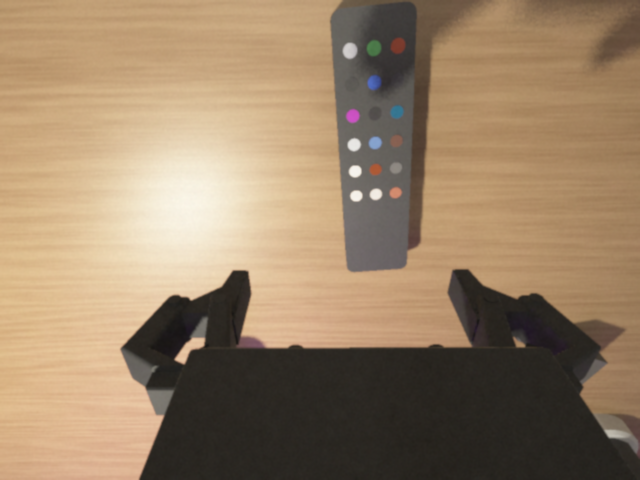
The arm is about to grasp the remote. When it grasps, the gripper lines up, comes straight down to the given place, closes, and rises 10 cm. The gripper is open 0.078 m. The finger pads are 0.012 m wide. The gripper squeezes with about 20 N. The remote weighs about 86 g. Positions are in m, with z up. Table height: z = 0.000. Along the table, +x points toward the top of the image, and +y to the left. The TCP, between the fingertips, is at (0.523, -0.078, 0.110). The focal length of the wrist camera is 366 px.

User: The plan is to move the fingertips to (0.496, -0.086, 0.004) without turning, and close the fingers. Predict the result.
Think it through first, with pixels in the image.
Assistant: Open fingertips: (293, 217) and (408, 216)
Their height above the table: 0.004 m
Way in: clear.
The fingers overlap it by 0.013 m from their tips.
Width at the pads: 0.041 m
Once gripped, the pads press on it head-on.
Weight: about 86 g
Center of mass: (373, 158), 0.043 m horizontally from the middle of where it's gripped
The pads can hold that.
Answer: It's held firmly, and lifts cleanly.
